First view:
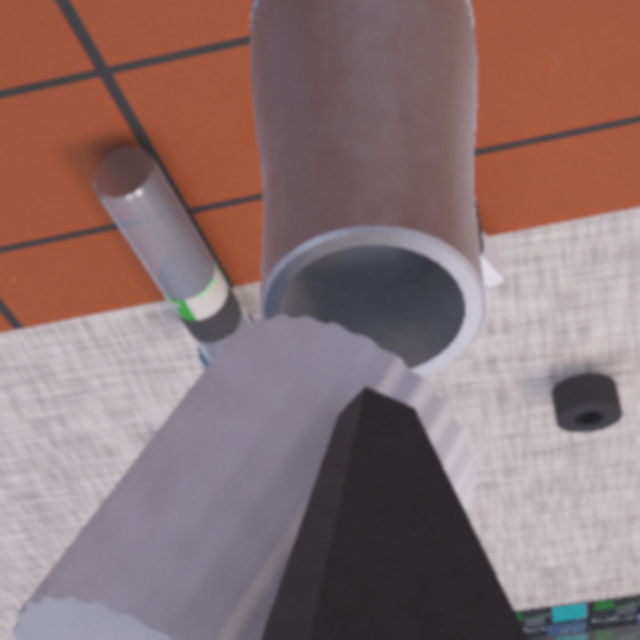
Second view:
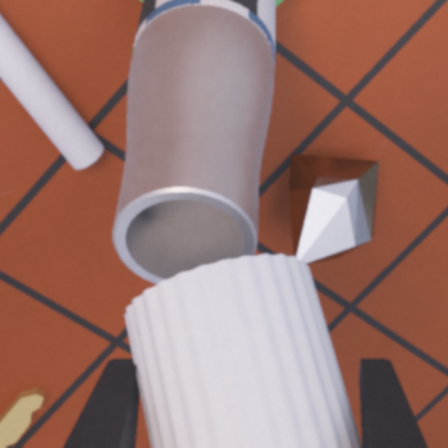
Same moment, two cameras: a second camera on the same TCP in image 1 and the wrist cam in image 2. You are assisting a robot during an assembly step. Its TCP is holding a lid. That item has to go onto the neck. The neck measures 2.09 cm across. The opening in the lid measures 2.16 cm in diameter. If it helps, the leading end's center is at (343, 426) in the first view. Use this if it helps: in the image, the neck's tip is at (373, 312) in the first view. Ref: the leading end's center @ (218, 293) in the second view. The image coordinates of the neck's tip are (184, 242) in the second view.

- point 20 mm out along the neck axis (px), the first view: (380, 490)
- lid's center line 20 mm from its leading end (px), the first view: (228, 602)
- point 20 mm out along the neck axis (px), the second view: (172, 356)
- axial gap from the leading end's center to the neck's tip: 9.6 mm
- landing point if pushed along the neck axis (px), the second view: (221, 242)
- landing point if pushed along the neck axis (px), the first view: (342, 346)
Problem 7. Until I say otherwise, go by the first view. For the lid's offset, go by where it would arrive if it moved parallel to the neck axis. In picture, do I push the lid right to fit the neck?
Yes
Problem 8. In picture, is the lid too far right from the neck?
No
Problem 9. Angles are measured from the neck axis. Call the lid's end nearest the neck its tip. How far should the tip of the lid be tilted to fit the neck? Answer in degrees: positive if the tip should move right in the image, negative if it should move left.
-28°
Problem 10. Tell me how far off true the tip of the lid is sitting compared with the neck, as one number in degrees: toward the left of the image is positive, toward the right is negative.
-28°
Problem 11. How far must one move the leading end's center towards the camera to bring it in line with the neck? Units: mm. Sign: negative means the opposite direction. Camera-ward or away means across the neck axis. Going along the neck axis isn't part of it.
4.4
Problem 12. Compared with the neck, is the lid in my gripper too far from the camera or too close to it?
It's too far from the camera.
